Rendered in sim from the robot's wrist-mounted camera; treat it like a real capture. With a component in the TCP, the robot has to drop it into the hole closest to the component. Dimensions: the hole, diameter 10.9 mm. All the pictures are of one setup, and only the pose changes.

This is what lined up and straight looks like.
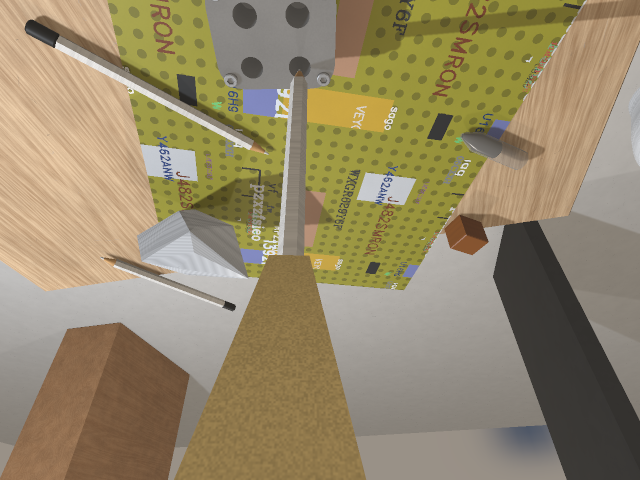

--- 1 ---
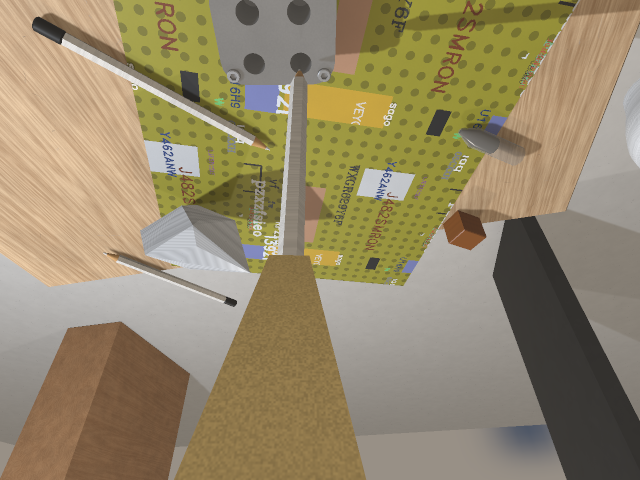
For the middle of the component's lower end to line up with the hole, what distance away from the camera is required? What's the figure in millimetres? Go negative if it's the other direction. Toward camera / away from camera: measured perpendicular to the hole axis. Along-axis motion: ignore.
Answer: 0.9
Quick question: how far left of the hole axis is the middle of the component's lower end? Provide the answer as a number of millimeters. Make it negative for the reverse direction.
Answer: 0.4
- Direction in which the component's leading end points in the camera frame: [-0.01, -0.77, 0.64]

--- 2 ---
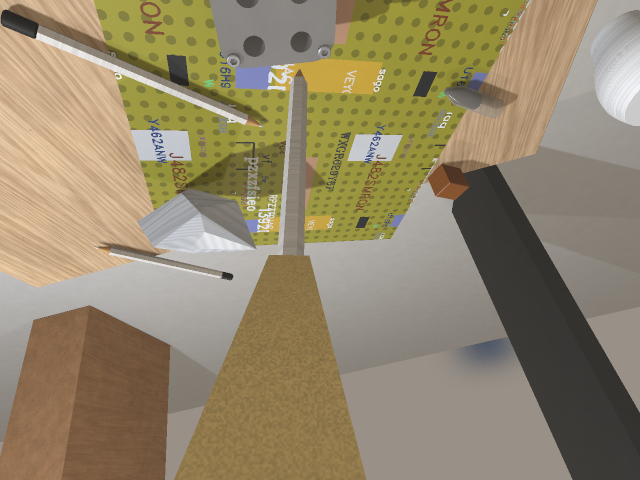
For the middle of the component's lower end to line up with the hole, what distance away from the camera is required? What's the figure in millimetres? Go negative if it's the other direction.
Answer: -3.9
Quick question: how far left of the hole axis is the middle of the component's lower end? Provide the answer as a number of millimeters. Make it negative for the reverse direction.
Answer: 4.1
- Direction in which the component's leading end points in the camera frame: [-0.01, -0.77, 0.64]

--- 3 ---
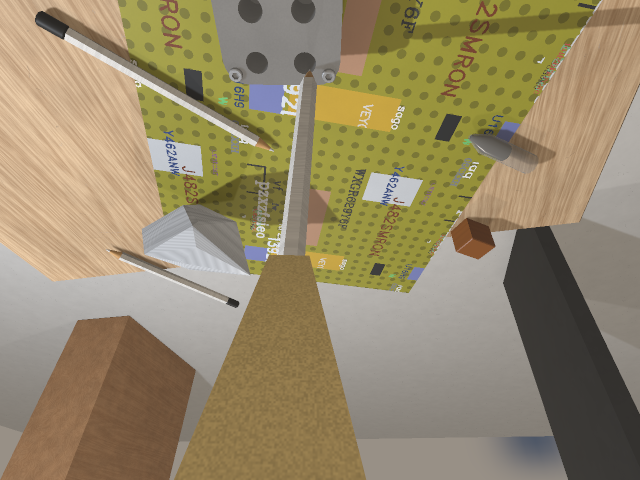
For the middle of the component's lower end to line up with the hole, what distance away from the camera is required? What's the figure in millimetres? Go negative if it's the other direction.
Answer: -1.9
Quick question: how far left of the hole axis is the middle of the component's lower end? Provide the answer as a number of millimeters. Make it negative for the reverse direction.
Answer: -2.8
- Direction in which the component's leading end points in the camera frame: [0.04, -0.77, 0.64]

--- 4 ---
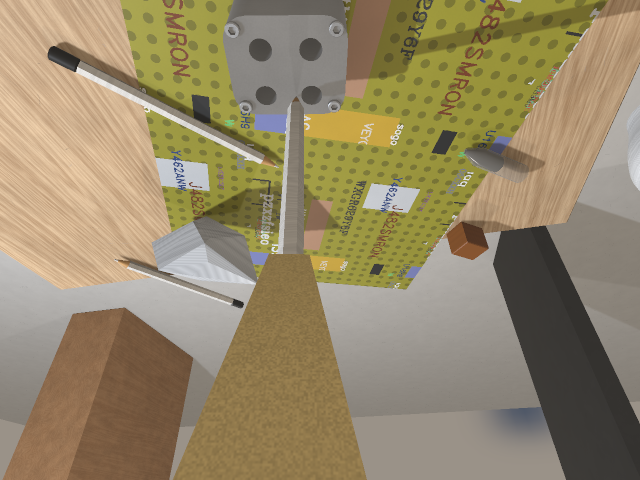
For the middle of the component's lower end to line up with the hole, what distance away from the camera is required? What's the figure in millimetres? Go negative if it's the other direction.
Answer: -0.7
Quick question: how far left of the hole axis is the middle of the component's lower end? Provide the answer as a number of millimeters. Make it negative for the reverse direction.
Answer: 8.0
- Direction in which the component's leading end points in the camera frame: [-0.02, -0.70, 0.72]

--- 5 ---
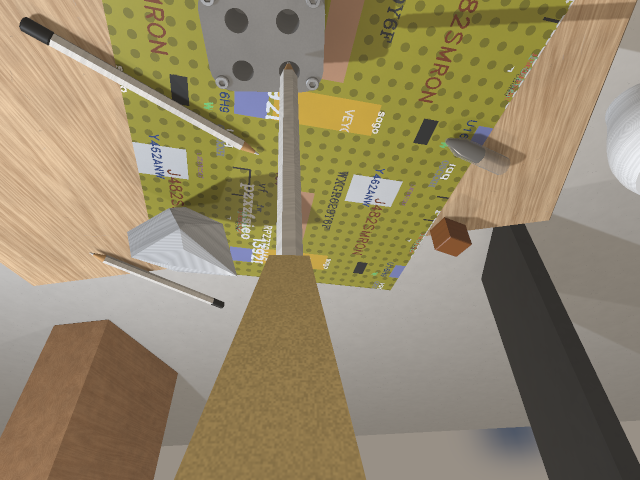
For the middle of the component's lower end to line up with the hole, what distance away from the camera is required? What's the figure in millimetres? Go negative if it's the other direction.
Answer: 8.1
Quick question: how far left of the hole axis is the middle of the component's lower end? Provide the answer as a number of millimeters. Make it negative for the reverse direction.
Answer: 0.8
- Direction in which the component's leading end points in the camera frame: [-0.05, -0.78, 0.62]

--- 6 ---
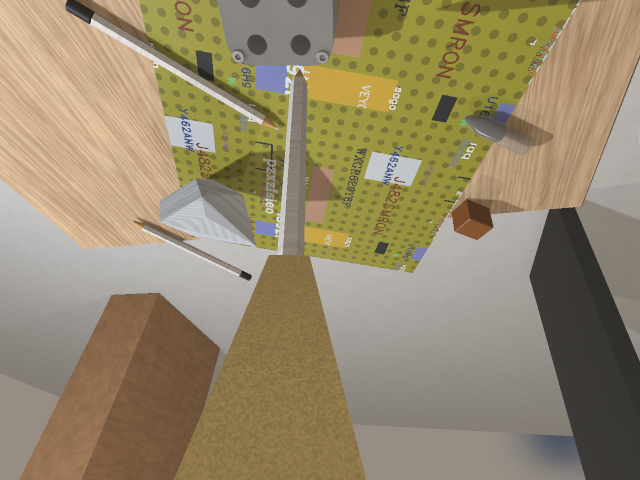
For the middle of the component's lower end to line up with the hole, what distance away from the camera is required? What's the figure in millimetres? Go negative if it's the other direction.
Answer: 0.9
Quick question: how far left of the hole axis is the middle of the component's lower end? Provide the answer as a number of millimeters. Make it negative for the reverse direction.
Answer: -2.8
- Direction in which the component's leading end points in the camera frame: [-0.01, -0.77, 0.64]

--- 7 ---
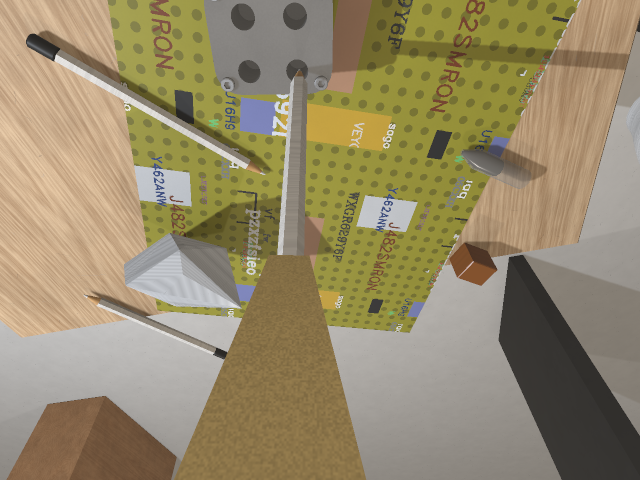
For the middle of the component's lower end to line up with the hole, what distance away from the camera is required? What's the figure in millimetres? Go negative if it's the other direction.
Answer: 1.0
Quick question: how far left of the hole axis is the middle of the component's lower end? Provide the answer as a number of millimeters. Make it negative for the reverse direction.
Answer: -1.1
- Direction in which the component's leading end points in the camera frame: [-0.01, -0.77, 0.64]
